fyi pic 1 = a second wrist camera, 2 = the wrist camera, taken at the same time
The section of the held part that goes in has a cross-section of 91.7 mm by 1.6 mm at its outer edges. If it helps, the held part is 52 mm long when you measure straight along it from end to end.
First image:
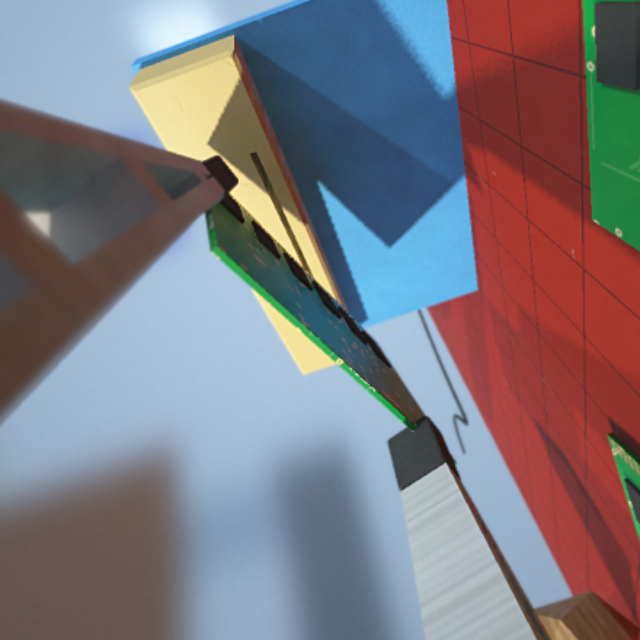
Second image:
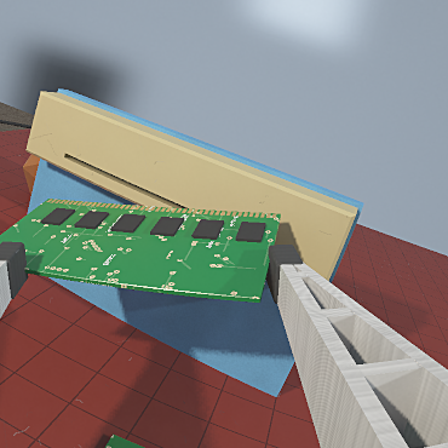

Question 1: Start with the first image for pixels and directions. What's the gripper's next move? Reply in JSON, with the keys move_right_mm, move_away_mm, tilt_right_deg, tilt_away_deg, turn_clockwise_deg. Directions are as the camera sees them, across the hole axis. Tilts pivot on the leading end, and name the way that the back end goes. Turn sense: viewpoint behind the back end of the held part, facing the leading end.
{"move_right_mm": 1.0, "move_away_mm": 7.3, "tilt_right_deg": -10, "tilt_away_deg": 13, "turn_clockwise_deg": 17}
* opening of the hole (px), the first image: (302, 258)
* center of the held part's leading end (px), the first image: (300, 268)
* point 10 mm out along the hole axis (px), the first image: (305, 278)
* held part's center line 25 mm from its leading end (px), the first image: (324, 311)
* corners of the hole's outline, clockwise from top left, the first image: (251, 158), (258, 156), (337, 329), (332, 330)
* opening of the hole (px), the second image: (153, 195)
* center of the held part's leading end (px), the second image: (155, 208)
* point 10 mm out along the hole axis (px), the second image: (141, 199)
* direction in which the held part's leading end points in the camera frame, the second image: [0.27, -0.29, 0.92]
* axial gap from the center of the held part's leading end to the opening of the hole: 12.1 mm
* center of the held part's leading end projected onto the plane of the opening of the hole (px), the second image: (169, 203)
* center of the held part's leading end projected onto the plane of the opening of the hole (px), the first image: (296, 244)
